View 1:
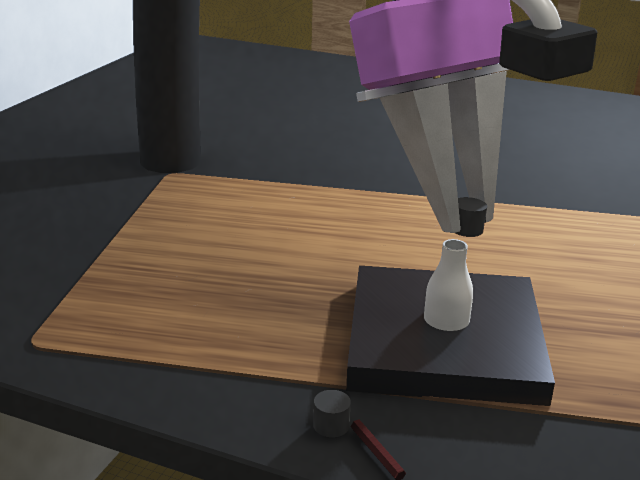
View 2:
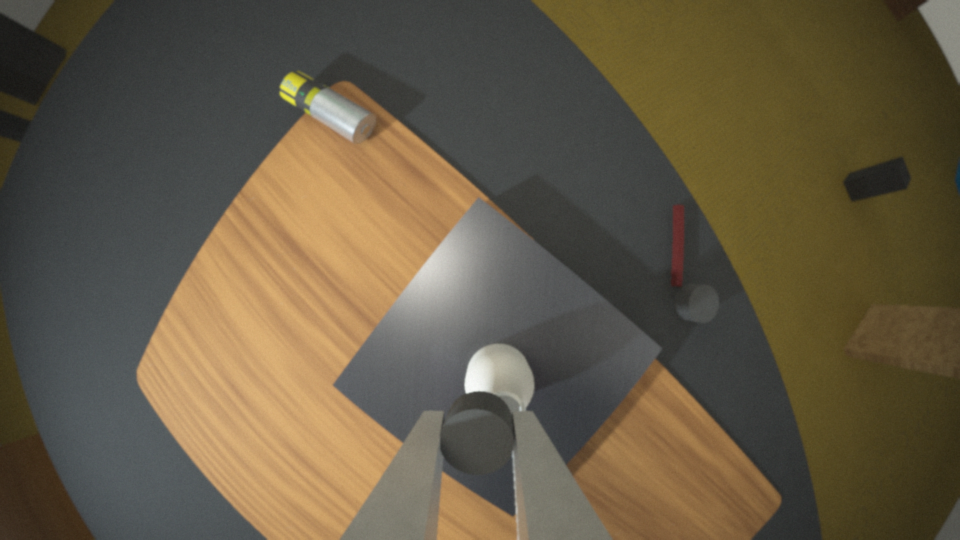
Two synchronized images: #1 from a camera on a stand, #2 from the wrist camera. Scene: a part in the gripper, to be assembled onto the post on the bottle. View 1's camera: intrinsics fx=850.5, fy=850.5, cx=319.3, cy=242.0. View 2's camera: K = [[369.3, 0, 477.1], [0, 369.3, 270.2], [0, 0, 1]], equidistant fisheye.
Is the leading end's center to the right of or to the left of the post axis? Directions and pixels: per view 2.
left
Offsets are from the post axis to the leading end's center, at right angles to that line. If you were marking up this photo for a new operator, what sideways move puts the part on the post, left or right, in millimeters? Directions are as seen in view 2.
Right, 8 mm
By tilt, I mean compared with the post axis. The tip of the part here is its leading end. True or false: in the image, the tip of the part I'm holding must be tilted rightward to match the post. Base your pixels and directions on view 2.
False
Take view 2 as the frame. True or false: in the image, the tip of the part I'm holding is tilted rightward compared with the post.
True
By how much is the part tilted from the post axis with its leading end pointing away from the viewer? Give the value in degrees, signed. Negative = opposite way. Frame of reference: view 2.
0
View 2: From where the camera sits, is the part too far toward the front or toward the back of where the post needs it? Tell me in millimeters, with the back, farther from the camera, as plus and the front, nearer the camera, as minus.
-1 mm
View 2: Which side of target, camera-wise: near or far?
Near.
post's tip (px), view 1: (455, 244)
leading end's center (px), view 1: (466, 229)
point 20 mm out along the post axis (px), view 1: (458, 218)
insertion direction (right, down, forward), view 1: [-0.02, 0.88, 0.48]
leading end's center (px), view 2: (479, 420)
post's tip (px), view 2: (502, 412)
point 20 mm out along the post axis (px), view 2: (505, 434)
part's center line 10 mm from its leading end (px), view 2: (478, 431)
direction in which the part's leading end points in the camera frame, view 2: [0.06, 0.02, 1.00]
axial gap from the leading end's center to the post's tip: 9 mm
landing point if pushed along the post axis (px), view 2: (480, 411)
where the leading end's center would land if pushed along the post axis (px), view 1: (465, 242)
